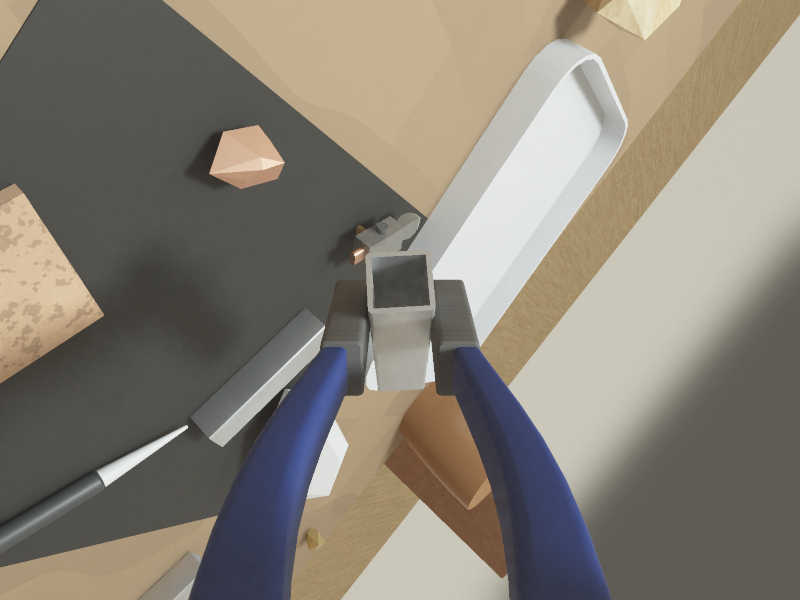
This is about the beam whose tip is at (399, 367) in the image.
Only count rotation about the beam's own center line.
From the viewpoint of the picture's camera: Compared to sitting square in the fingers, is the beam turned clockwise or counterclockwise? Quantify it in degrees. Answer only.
4° counterclockwise
